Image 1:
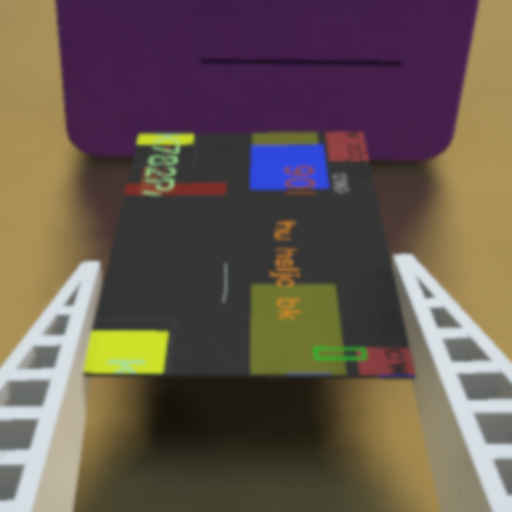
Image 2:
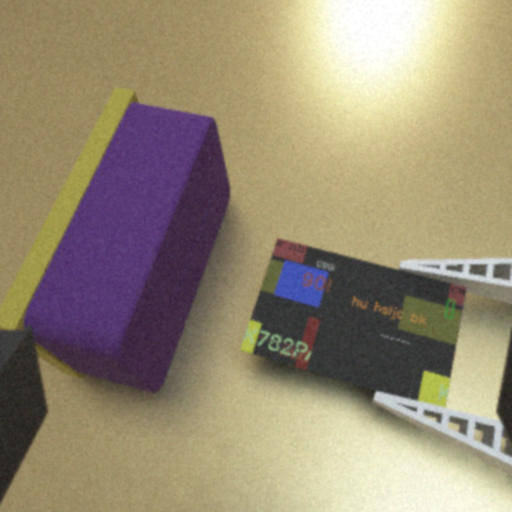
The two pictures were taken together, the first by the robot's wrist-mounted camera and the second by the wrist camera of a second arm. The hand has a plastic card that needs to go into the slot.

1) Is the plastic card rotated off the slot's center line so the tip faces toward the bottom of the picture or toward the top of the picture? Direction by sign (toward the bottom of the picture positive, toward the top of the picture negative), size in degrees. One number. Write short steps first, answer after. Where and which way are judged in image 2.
Tip at (259,291)
50 mm back along its center line: (370,323)
If it were straight, that would be at (371,318)
The difference has a component of 4.5 px toward the bottom of the picture
At about 2.36 px/mm, that's 4.5 / 2.36 = 1.9 mm
Its rear end leans asin(1.9 / 50) = 2° that way, so its tip points toward the top of the picture
Answer: -2
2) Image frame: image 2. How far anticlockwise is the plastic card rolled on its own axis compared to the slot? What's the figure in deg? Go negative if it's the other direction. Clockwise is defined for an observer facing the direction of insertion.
3
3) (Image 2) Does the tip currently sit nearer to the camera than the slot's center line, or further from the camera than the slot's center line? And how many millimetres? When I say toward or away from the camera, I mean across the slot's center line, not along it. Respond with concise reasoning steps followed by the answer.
Image 2: tip at (259,291), slot at (196,241)
Image 1: tip at (249,134), slot at (300,62)
Let g be the gap along the axis, d the offset away from image 2's camera, and s the offset downward in image 2
s ≈ 15.4 mm
In image 2 it looks 32.2 mm out along the axis: 0.96 g + 0.29 d - 0.01 s = 32.2
In image 1 it looks 13.9 mm out along the axis: 0.38 g + 0.92 d + 0.11 s = 13.9
Solving: g = 33.9 mm, d = -0.7 mm
Answer: Nearer, 0.7 mm
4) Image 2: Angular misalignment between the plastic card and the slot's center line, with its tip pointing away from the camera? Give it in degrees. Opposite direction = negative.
0
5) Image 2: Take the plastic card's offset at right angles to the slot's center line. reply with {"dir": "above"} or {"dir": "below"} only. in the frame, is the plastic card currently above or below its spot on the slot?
{"dir": "below"}
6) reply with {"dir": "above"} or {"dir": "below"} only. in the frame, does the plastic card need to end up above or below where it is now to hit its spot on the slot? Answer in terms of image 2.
{"dir": "above"}
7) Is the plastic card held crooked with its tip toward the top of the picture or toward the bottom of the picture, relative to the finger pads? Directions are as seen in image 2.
Up
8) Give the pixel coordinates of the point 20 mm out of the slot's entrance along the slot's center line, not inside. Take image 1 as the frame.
(306,92)
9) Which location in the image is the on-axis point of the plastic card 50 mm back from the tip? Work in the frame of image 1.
(247,251)
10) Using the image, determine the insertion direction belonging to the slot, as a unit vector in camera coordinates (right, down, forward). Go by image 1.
[0.03, -0.56, 0.83]
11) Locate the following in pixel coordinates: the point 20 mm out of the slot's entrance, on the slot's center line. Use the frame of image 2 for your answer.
(237,250)
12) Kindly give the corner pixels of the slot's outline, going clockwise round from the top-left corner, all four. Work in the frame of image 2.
(213,192), (214,194), (176,294), (175,293)
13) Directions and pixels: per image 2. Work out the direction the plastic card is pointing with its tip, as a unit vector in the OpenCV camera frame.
[-0.95, -0.25, 0.18]
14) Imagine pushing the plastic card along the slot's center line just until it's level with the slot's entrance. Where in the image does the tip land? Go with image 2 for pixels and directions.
(187,274)
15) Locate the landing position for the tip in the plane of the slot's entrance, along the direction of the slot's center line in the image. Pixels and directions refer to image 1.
(246,79)
